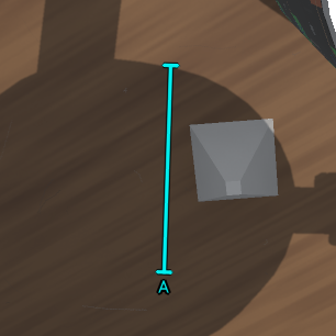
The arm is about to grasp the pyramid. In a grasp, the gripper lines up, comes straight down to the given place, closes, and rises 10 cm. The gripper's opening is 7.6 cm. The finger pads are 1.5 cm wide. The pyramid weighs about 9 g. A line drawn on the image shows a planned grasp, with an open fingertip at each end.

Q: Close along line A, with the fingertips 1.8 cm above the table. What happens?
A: The fingers miss it, and close on air.
